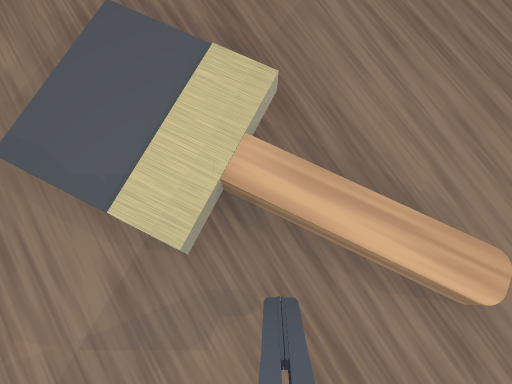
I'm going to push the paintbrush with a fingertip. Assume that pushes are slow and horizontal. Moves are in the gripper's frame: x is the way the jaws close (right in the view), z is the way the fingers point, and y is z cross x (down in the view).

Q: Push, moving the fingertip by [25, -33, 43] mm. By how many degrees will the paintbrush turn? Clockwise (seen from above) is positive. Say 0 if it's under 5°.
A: -25
